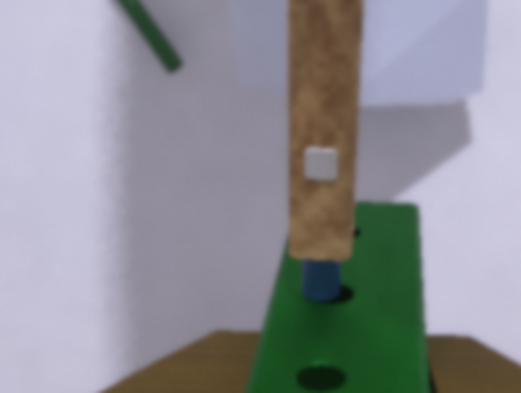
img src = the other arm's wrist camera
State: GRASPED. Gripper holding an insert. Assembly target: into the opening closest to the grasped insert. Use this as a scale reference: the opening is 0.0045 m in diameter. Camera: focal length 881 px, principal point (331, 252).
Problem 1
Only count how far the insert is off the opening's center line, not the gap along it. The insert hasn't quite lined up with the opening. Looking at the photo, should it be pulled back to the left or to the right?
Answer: It should be pulled back to the right.
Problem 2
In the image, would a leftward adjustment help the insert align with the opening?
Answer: No
